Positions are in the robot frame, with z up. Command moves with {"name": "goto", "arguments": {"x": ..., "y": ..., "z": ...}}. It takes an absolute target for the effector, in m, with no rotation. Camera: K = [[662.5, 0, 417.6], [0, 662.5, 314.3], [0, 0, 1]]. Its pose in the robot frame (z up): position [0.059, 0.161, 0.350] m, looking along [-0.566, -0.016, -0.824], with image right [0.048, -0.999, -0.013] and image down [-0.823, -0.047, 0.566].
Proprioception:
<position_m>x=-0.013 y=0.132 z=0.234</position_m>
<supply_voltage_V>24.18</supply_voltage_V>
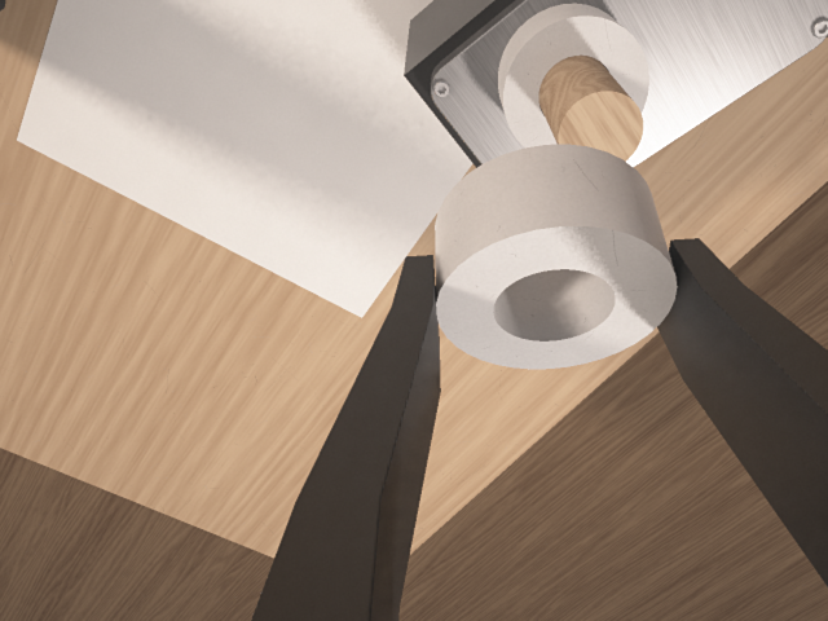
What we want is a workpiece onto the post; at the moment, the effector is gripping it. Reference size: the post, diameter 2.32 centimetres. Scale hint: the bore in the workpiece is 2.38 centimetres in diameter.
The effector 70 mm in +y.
{"name": "goto", "arguments": {"x": -0.013, "y": 0.202, "z": 0.234}}
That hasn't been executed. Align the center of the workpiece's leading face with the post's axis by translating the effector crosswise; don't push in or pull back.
{"name": "goto", "arguments": {"x": -0.008, "y": 0.109, "z": 0.234}}
